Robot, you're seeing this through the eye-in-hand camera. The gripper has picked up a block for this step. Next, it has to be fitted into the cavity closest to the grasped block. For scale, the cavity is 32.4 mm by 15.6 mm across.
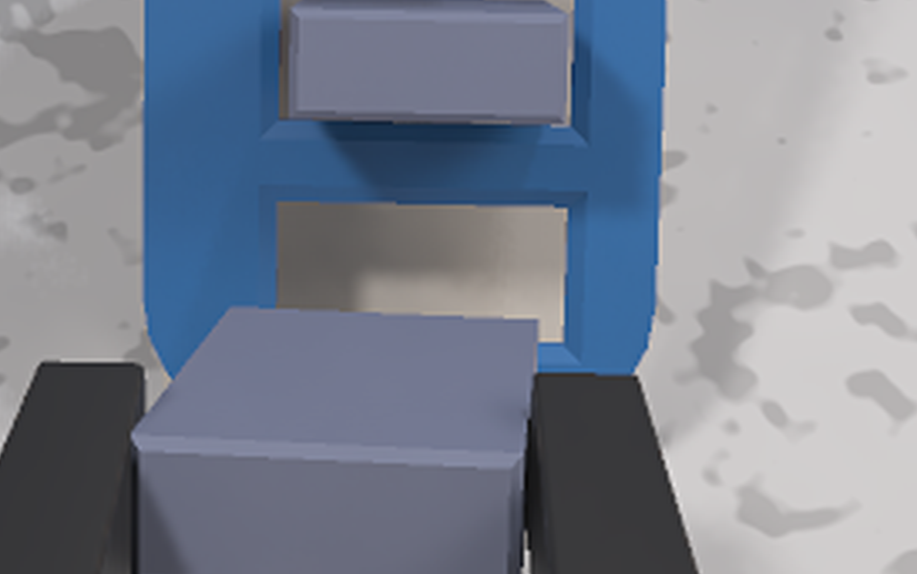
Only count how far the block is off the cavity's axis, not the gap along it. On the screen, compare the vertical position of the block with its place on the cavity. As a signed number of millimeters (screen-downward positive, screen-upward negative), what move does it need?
-1 mm

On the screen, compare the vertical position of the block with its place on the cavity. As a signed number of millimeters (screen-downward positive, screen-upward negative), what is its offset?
+1 mm

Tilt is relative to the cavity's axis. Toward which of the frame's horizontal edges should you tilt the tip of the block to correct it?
Toward the bottom edge

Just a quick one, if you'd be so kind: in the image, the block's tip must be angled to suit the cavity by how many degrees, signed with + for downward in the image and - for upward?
+2°

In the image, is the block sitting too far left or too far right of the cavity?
Left

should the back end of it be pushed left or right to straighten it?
right

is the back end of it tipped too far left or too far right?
left

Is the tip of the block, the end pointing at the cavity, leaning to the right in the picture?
Yes
